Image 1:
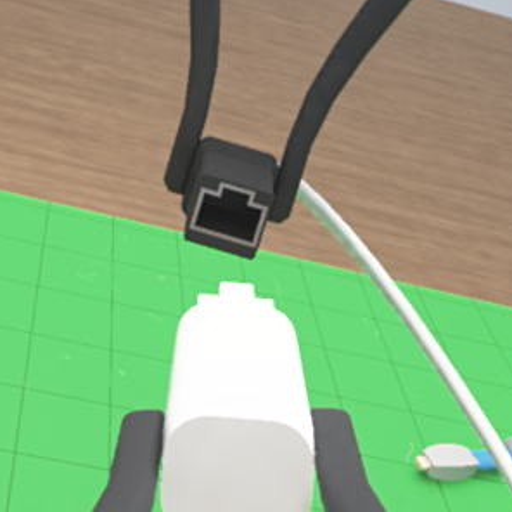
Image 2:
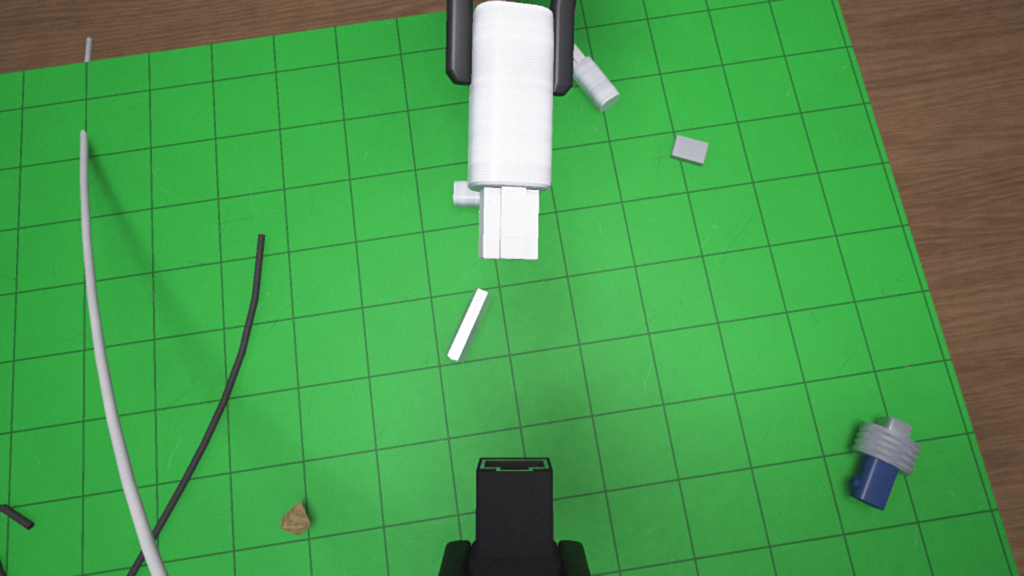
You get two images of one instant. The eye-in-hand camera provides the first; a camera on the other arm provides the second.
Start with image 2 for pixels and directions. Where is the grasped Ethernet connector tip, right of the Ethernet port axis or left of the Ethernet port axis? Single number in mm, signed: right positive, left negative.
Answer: -1.5

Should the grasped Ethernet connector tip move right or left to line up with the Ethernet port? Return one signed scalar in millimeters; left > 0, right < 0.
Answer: -1.5

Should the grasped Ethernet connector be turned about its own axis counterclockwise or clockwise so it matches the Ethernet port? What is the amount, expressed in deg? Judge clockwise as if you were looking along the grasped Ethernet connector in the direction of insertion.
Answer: clockwise, 12 degrees

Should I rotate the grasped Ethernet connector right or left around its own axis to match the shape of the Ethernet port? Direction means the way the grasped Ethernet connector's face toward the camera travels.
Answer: left

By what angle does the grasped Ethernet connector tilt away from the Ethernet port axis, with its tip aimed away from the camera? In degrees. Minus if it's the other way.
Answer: 6

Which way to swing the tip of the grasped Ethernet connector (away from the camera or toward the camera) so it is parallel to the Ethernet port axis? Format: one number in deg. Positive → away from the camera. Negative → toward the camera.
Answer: -6

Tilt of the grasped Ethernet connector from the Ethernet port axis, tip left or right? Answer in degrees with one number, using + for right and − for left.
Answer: -1

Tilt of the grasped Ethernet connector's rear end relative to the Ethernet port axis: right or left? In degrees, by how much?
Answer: right, 1 degree

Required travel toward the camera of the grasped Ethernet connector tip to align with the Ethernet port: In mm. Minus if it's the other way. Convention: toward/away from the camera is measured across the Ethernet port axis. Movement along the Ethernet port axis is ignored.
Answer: 0.2
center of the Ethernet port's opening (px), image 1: [228, 217]
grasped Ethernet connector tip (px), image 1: [234, 317]
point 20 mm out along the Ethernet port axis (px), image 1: [227, 257]
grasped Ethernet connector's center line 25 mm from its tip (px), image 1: [235, 380]
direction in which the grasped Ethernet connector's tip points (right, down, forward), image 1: [0.02, -0.03, 1.00]
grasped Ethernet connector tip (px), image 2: [507, 259]
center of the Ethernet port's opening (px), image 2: [514, 464]
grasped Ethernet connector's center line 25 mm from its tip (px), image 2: [509, 143]
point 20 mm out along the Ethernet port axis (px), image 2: [514, 367]
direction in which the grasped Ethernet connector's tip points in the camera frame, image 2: [-0.02, 1.00, 0.01]
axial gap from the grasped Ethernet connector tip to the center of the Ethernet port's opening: 43.0 mm
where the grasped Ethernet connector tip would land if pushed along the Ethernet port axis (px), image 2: [507, 463]
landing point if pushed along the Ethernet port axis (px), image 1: [235, 220]
